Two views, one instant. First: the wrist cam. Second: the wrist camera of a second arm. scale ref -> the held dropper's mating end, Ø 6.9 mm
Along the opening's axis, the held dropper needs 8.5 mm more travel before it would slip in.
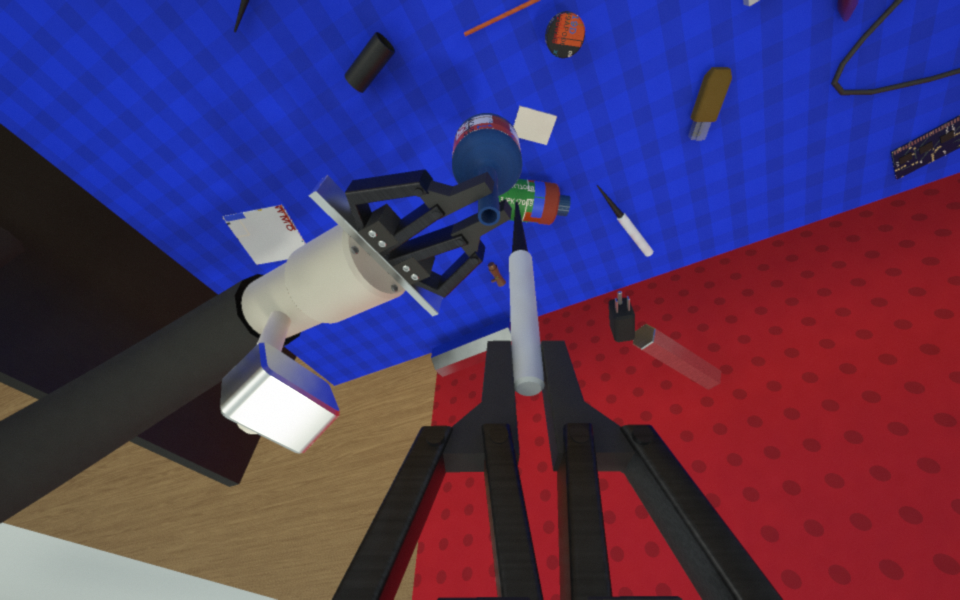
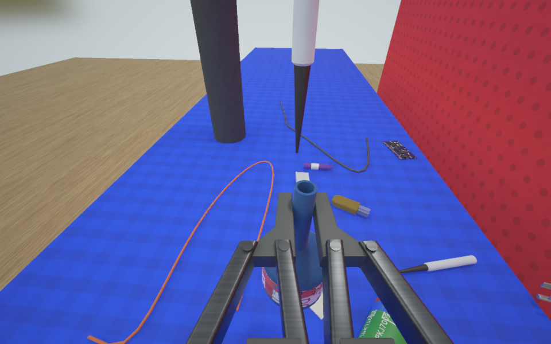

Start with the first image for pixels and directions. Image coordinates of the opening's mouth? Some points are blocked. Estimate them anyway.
[489, 216]

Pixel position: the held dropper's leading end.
[516, 202]

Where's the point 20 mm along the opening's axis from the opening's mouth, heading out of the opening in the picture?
[490, 239]

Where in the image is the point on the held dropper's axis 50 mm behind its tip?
[521, 270]

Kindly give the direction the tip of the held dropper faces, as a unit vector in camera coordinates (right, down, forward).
[0.03, -0.68, 0.73]

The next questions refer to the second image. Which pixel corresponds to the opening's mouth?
[306, 187]

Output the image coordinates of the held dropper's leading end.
[296, 152]

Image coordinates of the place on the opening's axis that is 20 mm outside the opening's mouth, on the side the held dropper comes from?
[311, 151]

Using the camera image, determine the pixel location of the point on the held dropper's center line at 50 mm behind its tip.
[303, 42]

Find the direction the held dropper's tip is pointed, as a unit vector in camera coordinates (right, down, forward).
[0.01, 0.78, 0.62]

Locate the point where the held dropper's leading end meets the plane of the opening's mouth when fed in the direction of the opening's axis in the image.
[295, 165]

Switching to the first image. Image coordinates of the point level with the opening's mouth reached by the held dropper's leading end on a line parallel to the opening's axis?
[515, 193]

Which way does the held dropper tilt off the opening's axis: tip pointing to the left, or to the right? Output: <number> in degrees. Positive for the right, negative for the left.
+2

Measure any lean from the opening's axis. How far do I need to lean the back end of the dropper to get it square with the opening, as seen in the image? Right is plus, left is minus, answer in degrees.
2°

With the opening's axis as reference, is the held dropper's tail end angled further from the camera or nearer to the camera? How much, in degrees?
nearer, 1°

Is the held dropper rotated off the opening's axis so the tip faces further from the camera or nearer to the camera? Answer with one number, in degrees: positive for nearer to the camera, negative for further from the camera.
-1

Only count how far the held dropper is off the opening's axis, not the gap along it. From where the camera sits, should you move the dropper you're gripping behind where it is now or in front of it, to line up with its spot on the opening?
Behind

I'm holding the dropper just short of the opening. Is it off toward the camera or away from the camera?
It's off toward the camera.
